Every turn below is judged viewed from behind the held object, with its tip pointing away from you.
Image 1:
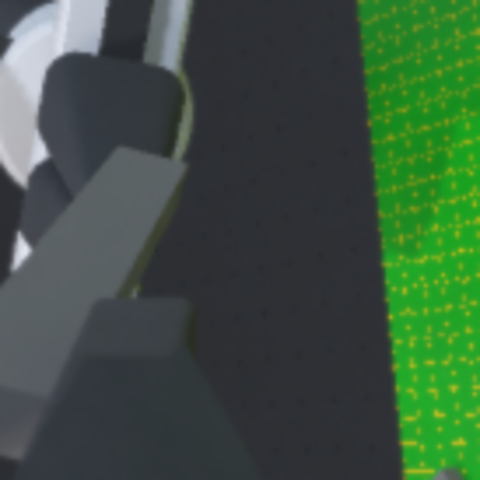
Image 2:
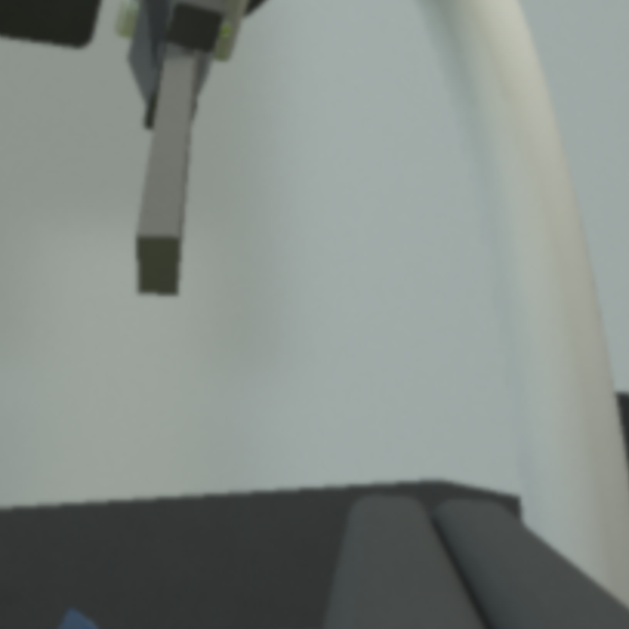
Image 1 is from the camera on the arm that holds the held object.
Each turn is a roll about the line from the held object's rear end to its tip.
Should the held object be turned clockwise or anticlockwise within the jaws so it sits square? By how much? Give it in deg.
Anticlockwise, 14°
